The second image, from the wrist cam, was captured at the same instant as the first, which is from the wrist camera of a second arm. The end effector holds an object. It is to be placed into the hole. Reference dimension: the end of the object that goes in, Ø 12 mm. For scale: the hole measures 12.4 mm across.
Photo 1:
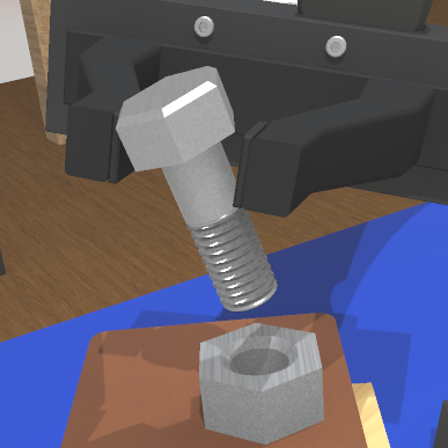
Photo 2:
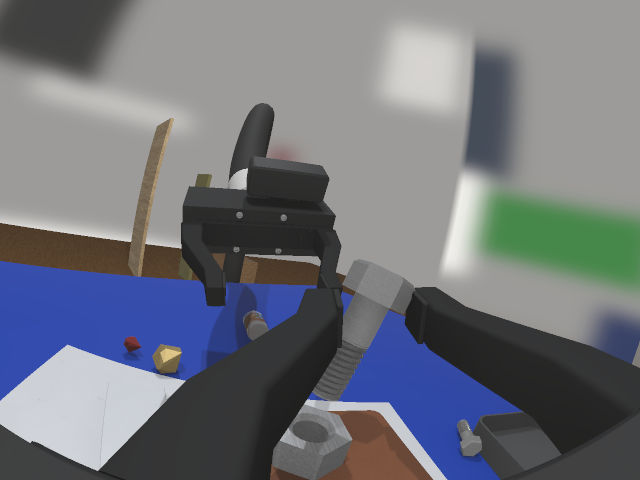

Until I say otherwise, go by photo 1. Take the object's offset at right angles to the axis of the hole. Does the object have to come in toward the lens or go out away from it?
out

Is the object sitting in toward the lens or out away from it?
in

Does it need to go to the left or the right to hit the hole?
right

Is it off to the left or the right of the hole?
left

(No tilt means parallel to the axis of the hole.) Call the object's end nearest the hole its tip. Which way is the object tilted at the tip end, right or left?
Right

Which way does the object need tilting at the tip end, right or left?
Left

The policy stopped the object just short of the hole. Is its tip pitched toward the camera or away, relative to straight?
Its tip is pitched away from the camera.
